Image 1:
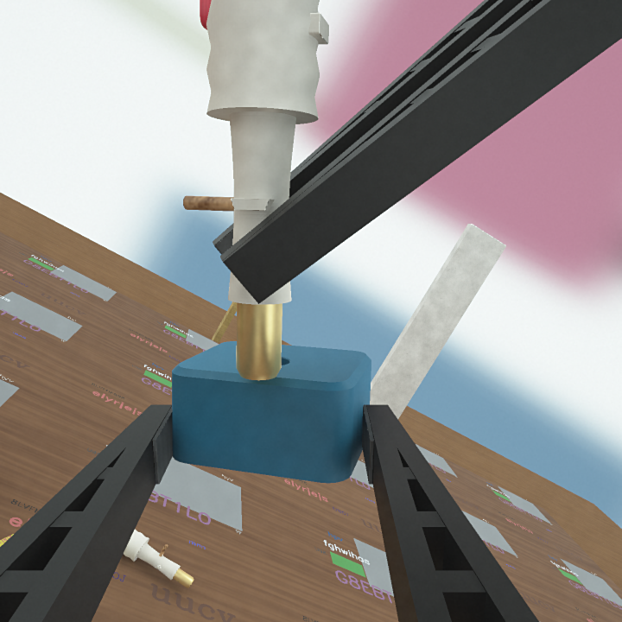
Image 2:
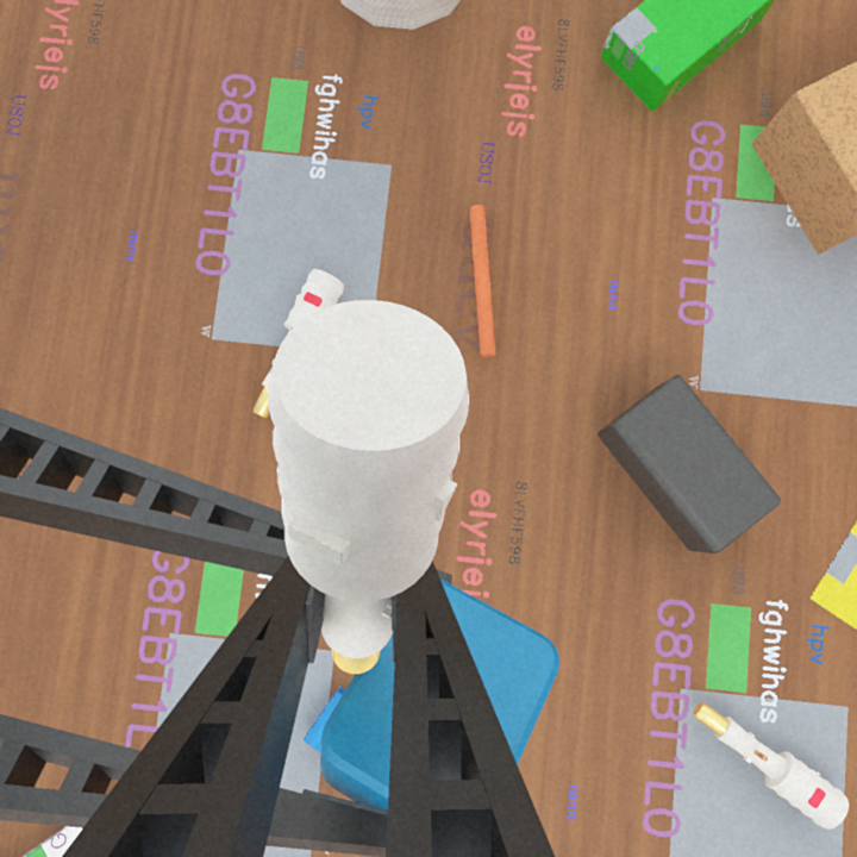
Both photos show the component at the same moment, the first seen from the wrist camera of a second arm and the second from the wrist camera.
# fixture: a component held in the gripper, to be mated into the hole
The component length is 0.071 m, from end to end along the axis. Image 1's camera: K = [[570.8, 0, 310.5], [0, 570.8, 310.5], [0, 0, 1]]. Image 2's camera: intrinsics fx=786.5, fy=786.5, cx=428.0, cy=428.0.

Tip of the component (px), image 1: (258, 374)
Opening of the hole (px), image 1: (267, 360)
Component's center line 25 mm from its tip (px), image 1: (261, 226)
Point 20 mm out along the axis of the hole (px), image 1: (269, 257)
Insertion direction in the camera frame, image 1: [-0.03, 0.99, 0.15]
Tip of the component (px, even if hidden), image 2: (355, 652)
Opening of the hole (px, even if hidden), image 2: (438, 680)
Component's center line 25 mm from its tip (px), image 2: (359, 589)
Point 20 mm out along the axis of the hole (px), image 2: (457, 635)
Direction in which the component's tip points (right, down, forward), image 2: [-0.09, 0.57, 0.82]
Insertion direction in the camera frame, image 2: [-0.12, 0.56, 0.82]
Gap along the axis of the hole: 0.9 mm
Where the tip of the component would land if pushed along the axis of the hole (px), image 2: (355, 654)
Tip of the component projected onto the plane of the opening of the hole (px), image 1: (258, 379)
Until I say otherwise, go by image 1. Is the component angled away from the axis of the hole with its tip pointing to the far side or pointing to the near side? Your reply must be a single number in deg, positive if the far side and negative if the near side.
1.6
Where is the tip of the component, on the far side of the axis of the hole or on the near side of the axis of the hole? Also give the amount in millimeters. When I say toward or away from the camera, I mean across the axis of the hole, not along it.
13.6 mm to the near side
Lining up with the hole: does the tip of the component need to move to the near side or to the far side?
Far side
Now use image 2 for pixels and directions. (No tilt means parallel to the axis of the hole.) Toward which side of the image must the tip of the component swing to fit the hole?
Left
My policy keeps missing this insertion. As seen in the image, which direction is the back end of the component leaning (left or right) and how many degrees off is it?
Left, 1.6 degrees
